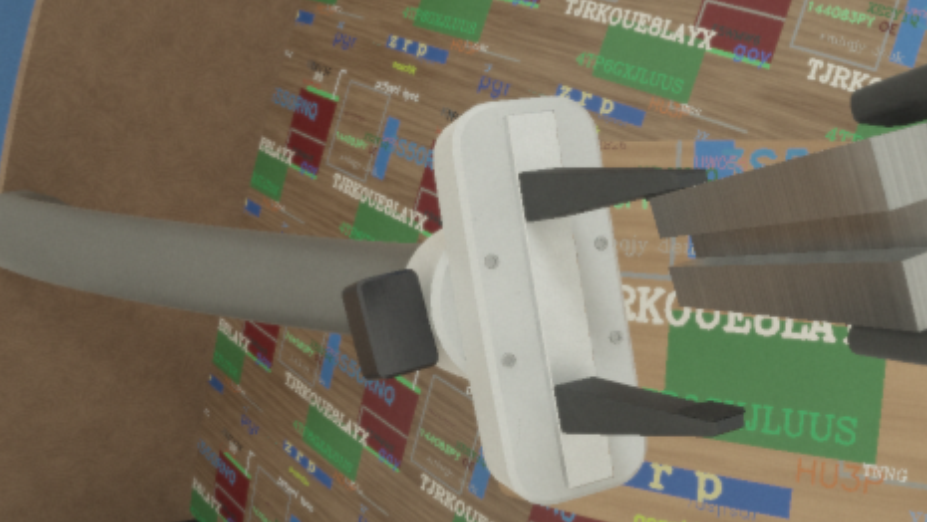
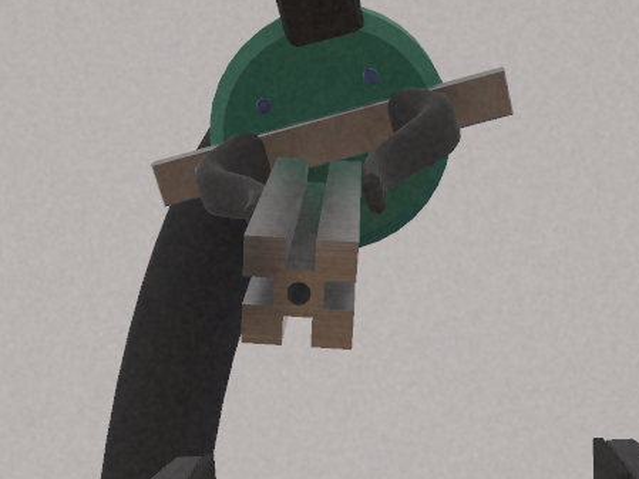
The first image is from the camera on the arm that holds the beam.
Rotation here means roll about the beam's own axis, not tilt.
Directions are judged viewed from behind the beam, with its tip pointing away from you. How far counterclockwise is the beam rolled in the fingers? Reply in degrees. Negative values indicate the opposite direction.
18
